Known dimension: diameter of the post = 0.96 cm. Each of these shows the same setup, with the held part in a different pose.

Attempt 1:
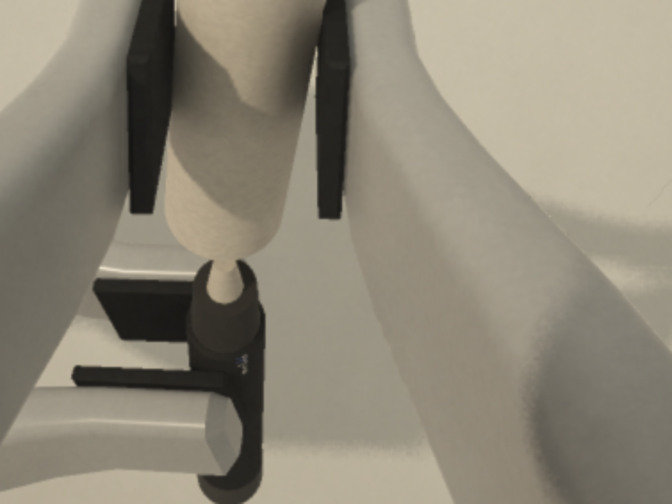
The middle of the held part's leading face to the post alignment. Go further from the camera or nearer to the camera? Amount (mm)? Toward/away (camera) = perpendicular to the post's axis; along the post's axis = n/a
nearer, 1.6 mm

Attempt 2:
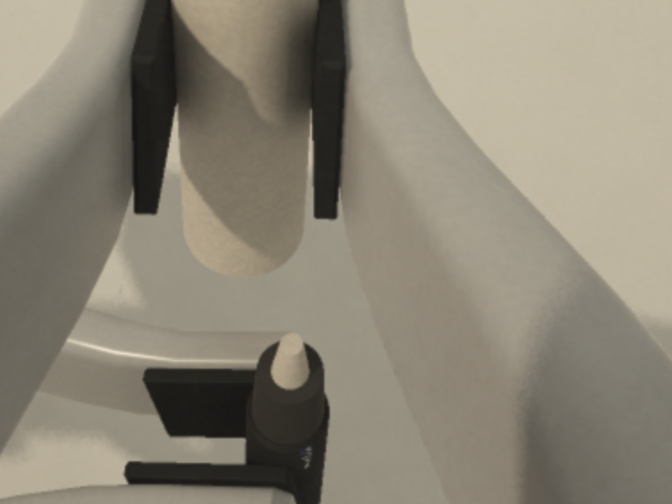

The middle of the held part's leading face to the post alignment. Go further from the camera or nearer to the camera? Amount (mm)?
nearer, 8.8 mm

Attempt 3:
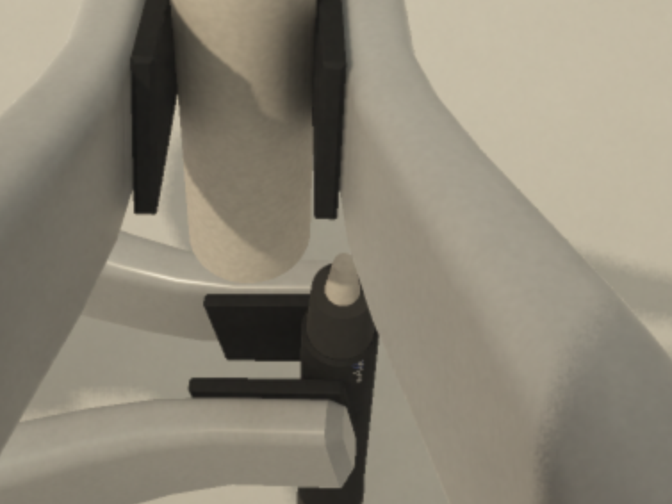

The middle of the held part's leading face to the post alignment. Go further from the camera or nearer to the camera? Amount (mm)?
further, 4.7 mm

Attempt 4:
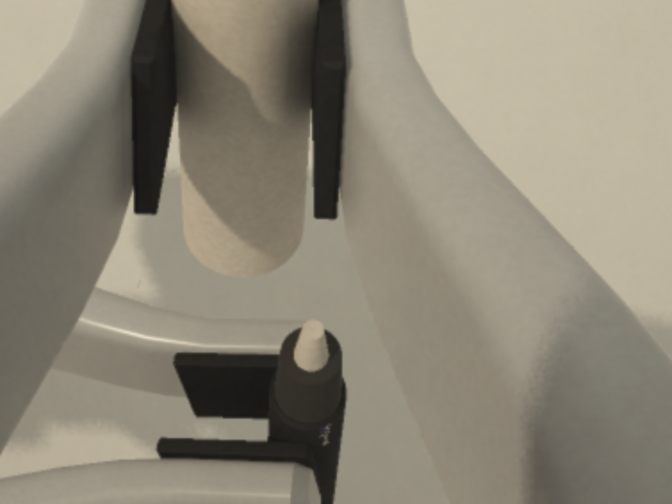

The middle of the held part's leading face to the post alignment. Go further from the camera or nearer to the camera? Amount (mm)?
nearer, 0.6 mm

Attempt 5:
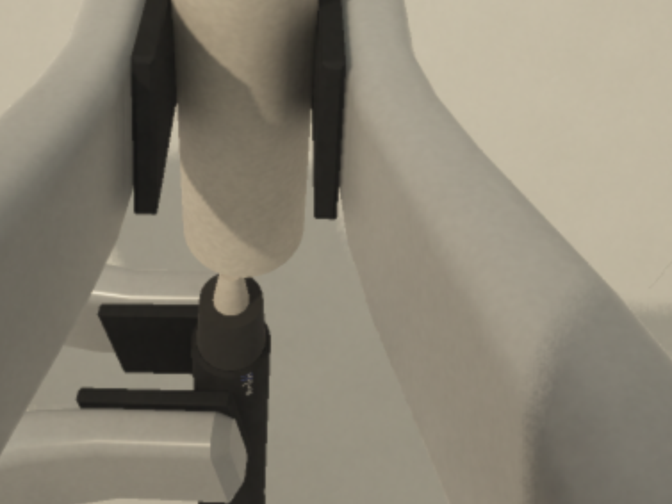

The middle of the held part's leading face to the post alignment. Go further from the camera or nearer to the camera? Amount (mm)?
further, 2.5 mm

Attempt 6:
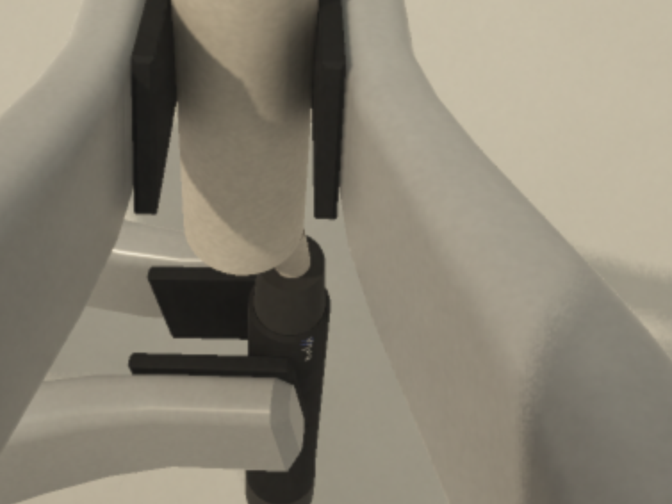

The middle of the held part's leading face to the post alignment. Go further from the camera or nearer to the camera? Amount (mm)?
further, 1.3 mm
